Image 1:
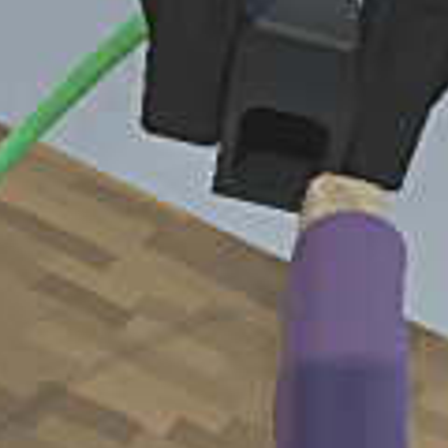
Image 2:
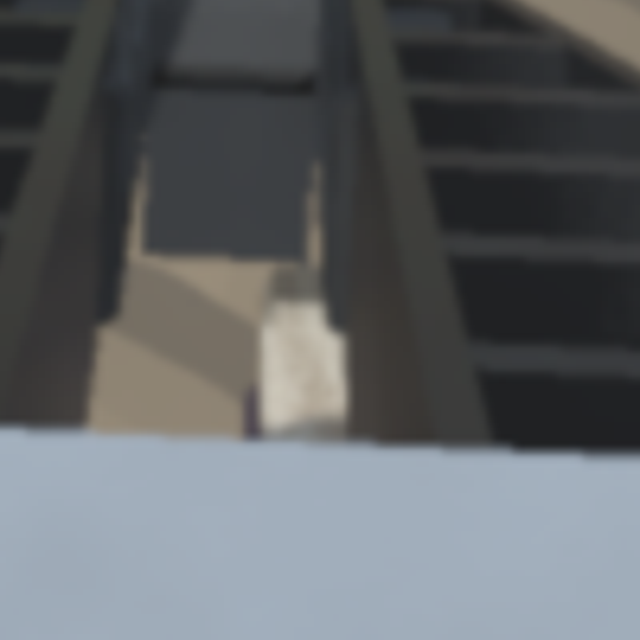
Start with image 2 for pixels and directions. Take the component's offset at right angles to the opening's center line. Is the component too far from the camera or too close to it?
Too far from the camera, by 1.4 mm.
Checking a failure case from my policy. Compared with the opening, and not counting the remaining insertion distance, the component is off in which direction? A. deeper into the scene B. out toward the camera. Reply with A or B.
A
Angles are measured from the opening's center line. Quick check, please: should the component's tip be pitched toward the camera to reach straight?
No
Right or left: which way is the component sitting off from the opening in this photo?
right
